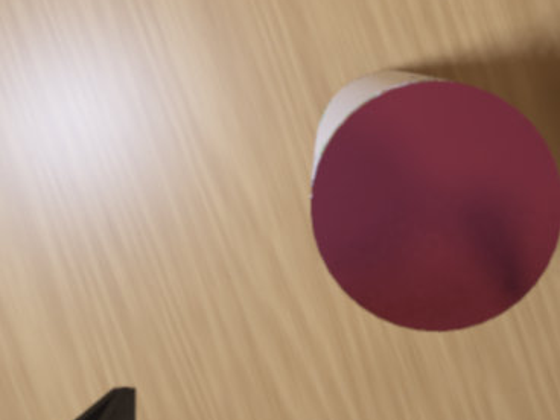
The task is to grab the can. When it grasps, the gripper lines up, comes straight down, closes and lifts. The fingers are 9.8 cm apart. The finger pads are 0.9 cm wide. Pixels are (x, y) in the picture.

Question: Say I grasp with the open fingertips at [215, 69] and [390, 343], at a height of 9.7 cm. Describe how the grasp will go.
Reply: It slips out as the fingers close.
